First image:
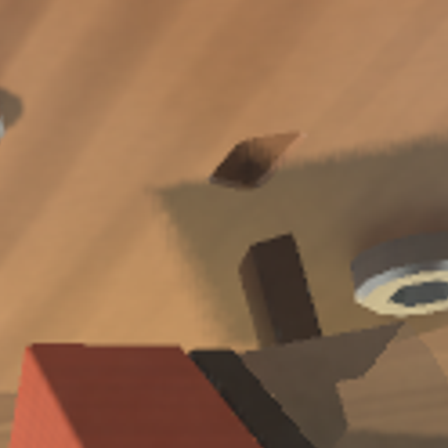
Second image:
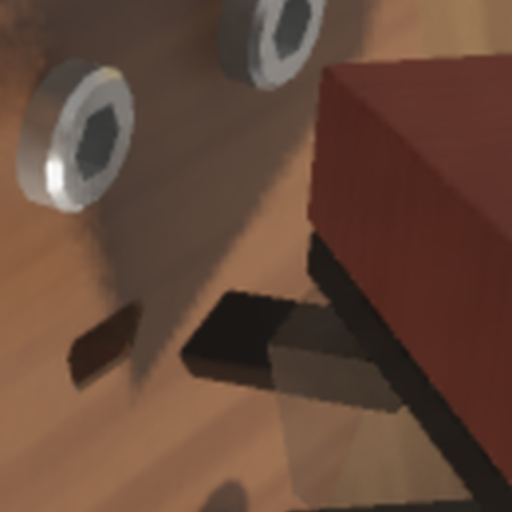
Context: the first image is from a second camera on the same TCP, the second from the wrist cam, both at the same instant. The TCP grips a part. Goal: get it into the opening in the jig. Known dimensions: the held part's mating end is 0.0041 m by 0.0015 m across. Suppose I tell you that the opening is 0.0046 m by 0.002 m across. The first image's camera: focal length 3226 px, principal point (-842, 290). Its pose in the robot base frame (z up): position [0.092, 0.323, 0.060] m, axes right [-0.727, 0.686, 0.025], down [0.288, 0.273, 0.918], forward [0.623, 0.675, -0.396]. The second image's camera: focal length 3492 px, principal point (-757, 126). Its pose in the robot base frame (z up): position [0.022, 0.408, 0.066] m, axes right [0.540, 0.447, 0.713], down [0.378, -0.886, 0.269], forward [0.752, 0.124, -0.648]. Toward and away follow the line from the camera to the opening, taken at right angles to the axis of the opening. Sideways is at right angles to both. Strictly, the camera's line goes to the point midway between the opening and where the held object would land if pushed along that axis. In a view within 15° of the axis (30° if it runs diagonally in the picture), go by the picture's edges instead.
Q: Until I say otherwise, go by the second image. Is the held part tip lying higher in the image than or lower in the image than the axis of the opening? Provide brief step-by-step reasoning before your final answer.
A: Tip at (205, 337), opening at (105, 347)
Gap along the axis ≈ 2.9 mm
Pushed straight in, it lands at (134, 312)
Its miss has a component of 42.6 px up in the image
Scale that way ≈ 28.05 px/mm
Offset = 42.6 / 28.05 = 1.5 mm
=> higher
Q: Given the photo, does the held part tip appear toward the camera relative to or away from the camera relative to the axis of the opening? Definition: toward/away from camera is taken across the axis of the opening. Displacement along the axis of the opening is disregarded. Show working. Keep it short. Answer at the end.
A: The second image: tip at (205, 337), opening at (105, 347)
The first image: tip at (263, 252), opening at (253, 161)
Let g be the gap along the axis, d the offset away from the second image's camera, and s the offset downward in the second image
s ≈ -1.5 mm
In the second image it looks 3.1 mm out along the axis: 0.9 g + 0.44 d = 3.1
In the first image it looks -0.2 mm across the axis (right is positive): -0.83 d - 0.55 s = -0.2
Solving: g = 2.8 mm, d = 1.2 mm
=> away
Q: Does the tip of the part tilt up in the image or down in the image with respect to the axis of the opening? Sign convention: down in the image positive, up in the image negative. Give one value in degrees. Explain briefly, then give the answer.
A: Tip at (205, 337)
10 mm back along its center line: (483, 385)
If it were straight, that would be at (472, 429)
The difference has a component of 44.5 px up in the image
At about 29.96 px/mm, that's 44.5 / 29.96 = 1.5 mm
Its back end leans asin(1.5 / 10) = 9° that way, so its tip points down in the image
=> 9
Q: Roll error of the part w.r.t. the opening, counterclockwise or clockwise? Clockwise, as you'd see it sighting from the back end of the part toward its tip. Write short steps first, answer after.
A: Across its tip, its midline runs from (202, 319) to (208, 354)
Matched to the opening, that would run from (204, 317) to (206, 356)
So it's rolled about 13° counterclockwise
=> counterclockwise
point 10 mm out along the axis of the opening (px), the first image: (298, 414)
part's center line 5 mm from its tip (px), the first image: (299, 380)
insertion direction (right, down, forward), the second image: [-0.71, -0.27, 0.65]
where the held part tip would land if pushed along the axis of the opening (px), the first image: (251, 183)
